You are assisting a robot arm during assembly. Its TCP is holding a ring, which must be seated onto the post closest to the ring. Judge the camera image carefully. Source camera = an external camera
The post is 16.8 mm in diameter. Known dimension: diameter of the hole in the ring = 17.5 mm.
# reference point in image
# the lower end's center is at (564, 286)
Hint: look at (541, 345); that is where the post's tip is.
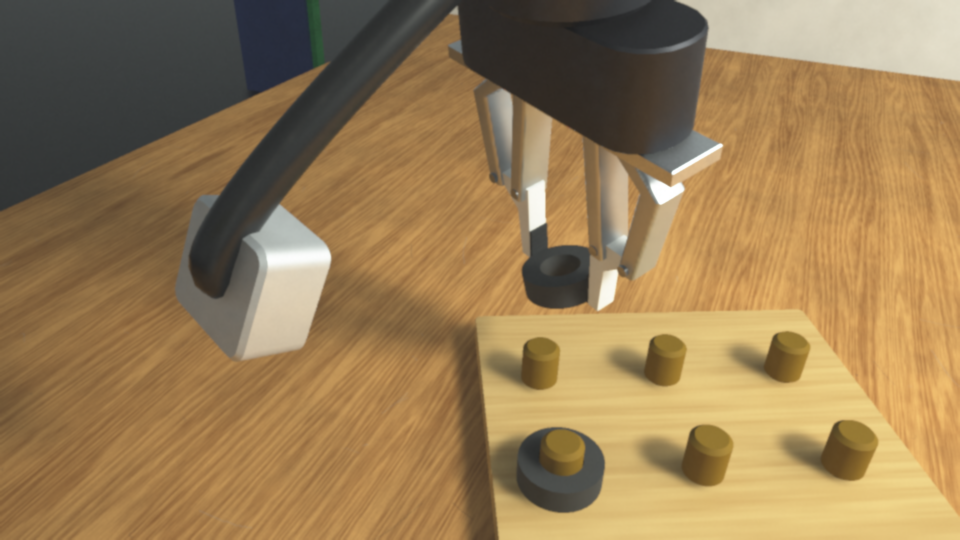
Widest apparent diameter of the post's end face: 29 px
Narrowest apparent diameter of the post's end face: 18 px
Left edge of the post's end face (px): (527, 344)
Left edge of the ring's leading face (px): (526, 290)
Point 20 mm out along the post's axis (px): (545, 309)
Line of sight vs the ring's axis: 57 degrees
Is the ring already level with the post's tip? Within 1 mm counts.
No
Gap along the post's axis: 27.8 mm
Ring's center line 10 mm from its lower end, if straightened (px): (566, 267)
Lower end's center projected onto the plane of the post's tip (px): (558, 337)
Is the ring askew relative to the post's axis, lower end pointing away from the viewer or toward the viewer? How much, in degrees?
0 degrees
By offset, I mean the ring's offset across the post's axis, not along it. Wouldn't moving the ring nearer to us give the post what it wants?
Yes
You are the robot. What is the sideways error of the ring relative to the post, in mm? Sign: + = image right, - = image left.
+7.3 mm
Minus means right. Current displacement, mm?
-7.3 mm
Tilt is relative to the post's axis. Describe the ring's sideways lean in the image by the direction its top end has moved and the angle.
Left, 13°
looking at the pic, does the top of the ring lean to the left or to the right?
left
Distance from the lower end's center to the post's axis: 10.4 mm
